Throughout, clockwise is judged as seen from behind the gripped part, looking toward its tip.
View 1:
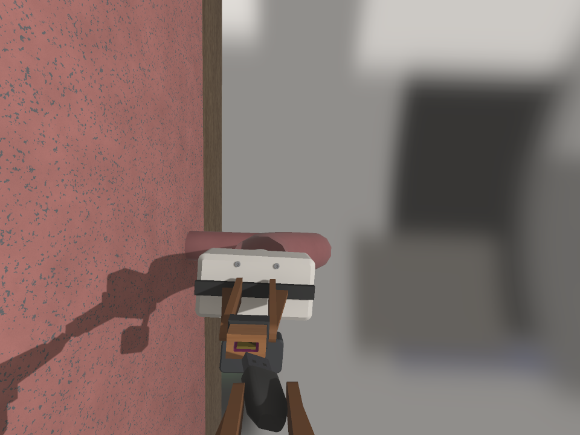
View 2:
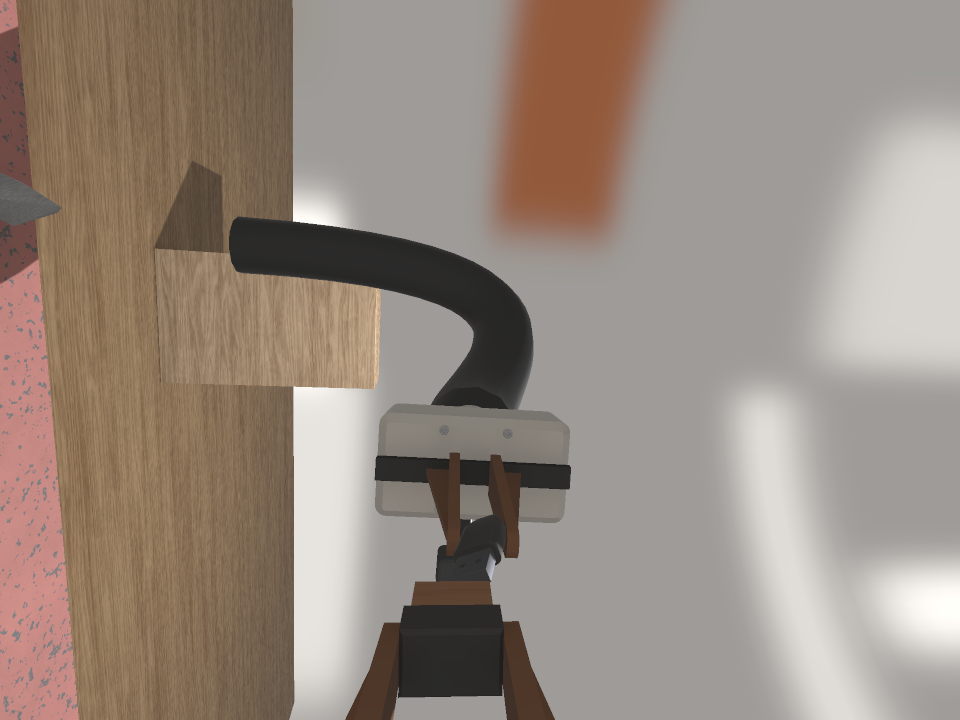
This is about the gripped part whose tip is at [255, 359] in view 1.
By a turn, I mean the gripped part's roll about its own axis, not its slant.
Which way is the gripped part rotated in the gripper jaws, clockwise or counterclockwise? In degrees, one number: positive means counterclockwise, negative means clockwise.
-27

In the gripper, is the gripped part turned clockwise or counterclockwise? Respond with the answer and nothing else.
clockwise
